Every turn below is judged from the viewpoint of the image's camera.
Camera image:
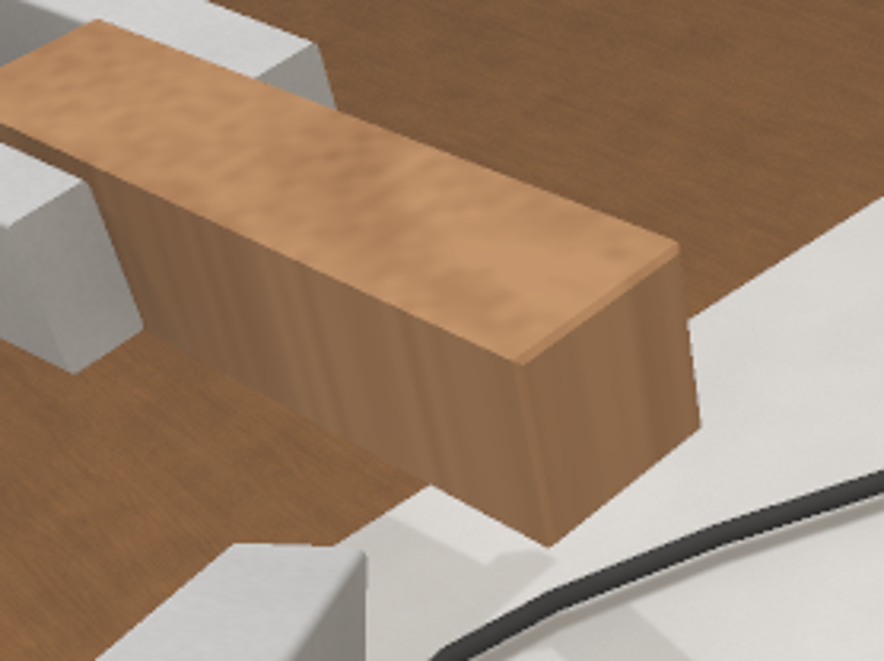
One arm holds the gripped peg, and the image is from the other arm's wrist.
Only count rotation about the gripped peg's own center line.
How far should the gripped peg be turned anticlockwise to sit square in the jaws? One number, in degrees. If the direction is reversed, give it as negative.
2.1
